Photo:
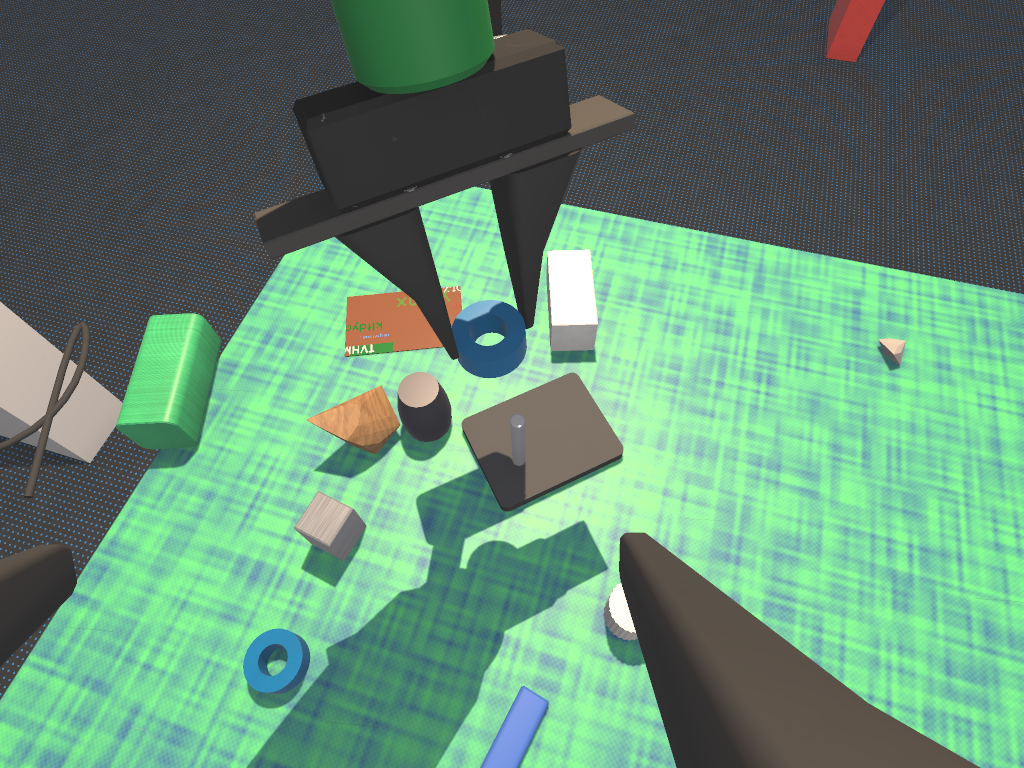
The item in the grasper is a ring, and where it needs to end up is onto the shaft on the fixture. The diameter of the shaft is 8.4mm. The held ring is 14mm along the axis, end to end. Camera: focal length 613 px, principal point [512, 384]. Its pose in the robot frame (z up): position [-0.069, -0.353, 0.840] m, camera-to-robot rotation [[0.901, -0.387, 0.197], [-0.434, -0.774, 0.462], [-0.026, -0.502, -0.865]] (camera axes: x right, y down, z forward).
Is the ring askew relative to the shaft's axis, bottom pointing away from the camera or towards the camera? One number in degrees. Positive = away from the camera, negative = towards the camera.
1
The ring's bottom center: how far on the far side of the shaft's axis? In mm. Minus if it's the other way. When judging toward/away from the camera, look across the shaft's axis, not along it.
-3
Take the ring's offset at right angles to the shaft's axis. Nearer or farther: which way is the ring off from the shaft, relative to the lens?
Nearer
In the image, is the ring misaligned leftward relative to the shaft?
Yes
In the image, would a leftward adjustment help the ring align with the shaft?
No
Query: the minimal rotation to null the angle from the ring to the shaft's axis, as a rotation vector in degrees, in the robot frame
[0, 2, 0]
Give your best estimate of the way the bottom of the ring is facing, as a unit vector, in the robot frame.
[0.04, 0.00, -1.00]
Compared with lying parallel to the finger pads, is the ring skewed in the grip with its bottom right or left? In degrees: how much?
right, 2 degrees
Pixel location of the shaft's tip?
[517, 420]
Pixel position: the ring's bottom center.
[491, 347]
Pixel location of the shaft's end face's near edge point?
[517, 425]
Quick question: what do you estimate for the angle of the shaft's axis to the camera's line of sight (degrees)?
27 degrees
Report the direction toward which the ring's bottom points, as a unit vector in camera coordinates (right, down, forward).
[0.06, 0.49, 0.87]
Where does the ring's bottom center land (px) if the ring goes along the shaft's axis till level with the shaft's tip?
[499, 426]
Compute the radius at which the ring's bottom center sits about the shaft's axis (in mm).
11 mm
